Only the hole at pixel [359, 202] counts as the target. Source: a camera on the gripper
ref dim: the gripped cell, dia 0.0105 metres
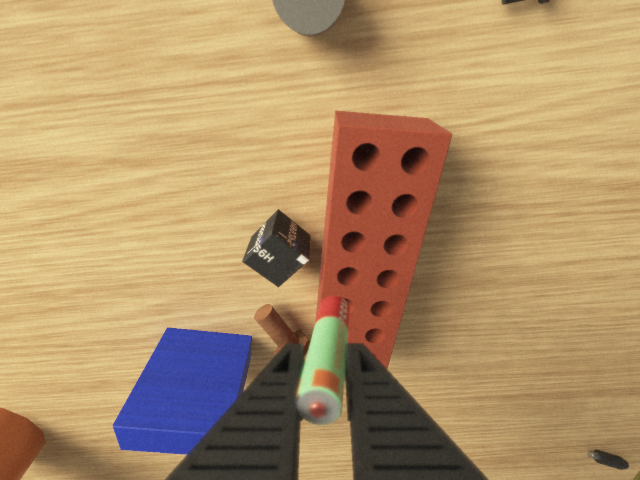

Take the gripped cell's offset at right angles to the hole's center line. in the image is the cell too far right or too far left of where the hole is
too far left

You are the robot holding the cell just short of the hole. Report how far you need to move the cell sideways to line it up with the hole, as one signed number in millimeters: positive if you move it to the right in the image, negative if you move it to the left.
+15 mm

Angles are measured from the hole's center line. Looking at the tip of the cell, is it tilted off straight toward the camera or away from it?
Away

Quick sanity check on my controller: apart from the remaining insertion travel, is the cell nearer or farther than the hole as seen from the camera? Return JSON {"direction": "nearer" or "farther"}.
{"direction": "farther"}

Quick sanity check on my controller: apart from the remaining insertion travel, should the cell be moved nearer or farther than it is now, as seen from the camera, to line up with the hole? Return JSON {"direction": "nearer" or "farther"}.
{"direction": "nearer"}

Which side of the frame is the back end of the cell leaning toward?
Left

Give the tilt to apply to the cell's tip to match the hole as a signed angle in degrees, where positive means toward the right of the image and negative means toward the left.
-4.9°
